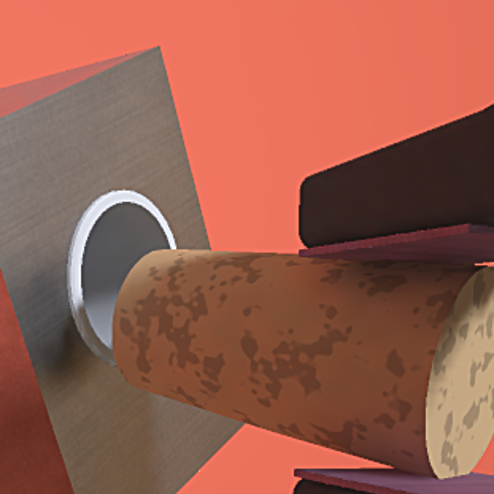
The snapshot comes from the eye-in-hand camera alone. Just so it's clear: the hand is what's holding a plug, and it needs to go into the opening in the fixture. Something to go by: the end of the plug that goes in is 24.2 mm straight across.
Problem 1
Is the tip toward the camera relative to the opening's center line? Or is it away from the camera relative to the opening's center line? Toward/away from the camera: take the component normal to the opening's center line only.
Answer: Toward
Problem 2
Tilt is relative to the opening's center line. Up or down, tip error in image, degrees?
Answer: Up 9°
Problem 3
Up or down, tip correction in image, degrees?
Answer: Down 9°
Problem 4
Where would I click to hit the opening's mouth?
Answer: [130, 278]
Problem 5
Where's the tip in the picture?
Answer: [157, 319]
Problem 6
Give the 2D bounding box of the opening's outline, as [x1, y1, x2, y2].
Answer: [80, 201, 175, 355]
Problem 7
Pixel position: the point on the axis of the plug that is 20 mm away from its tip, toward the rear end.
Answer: [278, 341]
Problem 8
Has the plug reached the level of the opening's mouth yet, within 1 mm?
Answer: No
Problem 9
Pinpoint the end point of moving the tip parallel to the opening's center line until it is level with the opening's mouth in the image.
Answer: [110, 320]
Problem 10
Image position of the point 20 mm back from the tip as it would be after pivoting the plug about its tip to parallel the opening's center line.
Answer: [279, 319]
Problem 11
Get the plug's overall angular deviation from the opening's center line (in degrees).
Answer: 9
